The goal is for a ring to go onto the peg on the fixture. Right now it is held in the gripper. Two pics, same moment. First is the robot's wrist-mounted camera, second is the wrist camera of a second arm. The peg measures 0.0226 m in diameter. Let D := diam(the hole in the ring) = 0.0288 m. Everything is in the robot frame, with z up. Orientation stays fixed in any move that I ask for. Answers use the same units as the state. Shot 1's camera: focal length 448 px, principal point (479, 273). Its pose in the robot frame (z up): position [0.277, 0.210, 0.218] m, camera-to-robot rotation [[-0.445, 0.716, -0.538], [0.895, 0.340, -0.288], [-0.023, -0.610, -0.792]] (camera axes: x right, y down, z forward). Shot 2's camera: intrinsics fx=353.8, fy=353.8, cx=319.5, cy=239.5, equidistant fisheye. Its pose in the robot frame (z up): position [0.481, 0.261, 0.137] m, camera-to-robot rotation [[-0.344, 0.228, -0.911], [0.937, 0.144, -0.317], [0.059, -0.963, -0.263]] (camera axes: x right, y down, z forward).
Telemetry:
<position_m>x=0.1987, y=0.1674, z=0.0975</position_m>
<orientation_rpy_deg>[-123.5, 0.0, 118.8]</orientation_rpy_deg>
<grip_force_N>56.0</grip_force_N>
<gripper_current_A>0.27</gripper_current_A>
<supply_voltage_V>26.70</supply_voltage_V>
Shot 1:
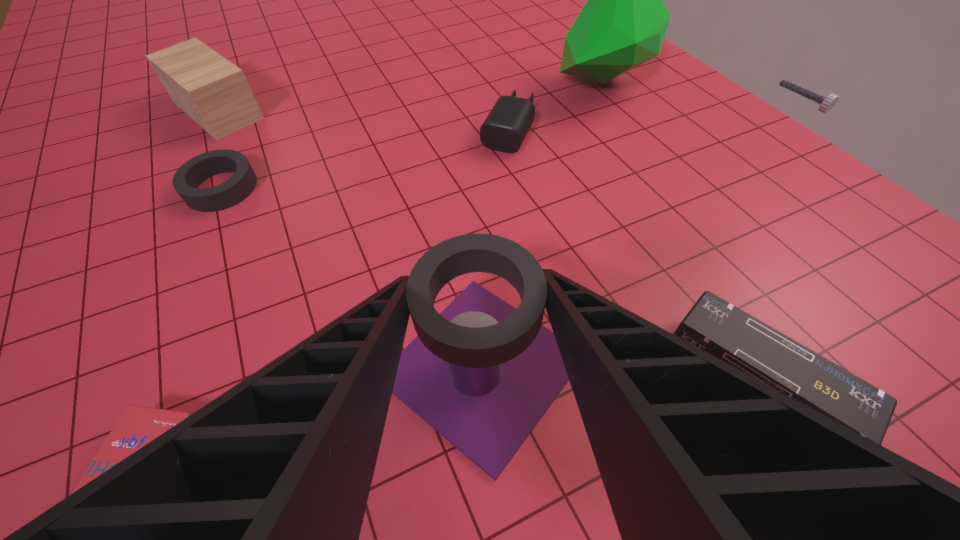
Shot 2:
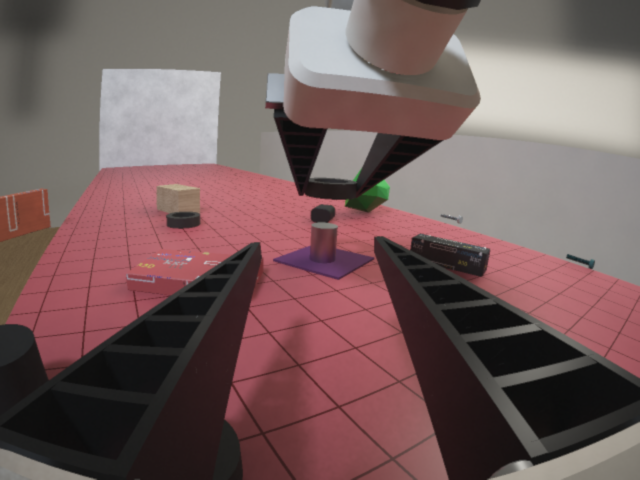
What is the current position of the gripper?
x=0.1987, y=0.1674, z=0.0975
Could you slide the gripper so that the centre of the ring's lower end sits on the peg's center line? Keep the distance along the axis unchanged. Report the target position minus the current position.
x=-0.0030, y=-0.0041, z=0.0000
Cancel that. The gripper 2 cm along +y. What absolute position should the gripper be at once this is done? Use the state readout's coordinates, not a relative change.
x=0.1987, y=0.1874, z=0.0975
